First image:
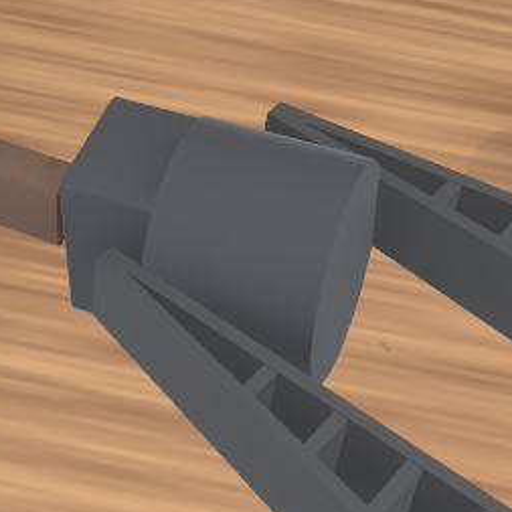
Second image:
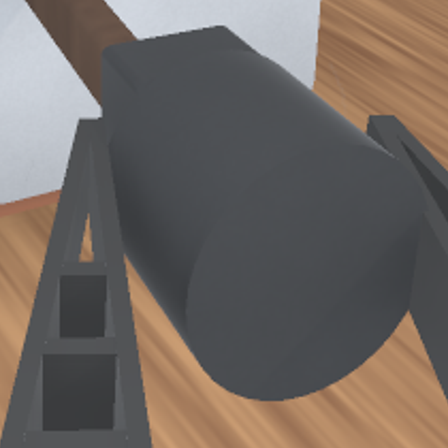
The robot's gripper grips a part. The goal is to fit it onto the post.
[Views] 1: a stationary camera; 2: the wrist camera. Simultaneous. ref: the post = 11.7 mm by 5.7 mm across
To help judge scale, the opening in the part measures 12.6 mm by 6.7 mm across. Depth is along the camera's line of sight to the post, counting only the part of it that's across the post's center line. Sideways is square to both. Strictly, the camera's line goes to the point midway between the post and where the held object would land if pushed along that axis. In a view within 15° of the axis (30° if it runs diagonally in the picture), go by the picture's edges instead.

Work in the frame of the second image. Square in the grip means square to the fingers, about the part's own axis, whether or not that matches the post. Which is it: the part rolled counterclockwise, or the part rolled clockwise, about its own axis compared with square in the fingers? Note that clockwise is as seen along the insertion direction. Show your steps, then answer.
Across its leading end, its midline runs from [101, 130] to [225, 105]
Square in the fingers, that would run from [101, 128] to [224, 106]
So it's rolled about 2° counterclockwise
Answer: counterclockwise
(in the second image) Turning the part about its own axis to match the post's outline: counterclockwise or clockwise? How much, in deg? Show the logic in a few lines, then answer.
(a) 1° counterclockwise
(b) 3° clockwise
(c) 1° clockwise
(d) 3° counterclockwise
Across its leading end, its midline runs from [101, 130] to [225, 105]
Matched to the post, that would run from [101, 133] to [225, 102]
So it's rolled about 3° clockwise
Answer: d
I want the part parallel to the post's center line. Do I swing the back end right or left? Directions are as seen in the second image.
left
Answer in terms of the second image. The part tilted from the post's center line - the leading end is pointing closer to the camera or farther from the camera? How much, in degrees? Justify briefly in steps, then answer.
If it were straight, the part would be seen about 42° from end-on
It's seen about 39° from end-on
Its back end leans 42 - 39 = 3° closer to the camera, so its leading end points farther from the camera
Answer: 3° farther
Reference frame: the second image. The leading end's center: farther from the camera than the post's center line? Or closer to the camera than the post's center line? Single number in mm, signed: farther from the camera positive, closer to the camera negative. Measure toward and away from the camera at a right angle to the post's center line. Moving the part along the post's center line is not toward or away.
-2.0
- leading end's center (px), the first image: [92, 202]
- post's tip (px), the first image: [66, 205]
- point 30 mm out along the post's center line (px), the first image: [297, 284]
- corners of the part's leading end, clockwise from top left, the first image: [114, 91], [123, 219], [70, 311], [57, 183]
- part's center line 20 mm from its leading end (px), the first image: [248, 246]
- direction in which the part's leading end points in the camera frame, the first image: [-0.93, -0.25, 0.26]
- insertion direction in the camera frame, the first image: [-0.93, -0.31, 0.20]
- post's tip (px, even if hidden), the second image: [152, 117]
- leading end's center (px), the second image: [164, 117]
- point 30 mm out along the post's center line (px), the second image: [278, 279]
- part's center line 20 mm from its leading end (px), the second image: [247, 207]
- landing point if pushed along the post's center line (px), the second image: [152, 102]
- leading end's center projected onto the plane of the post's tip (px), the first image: [66, 193]
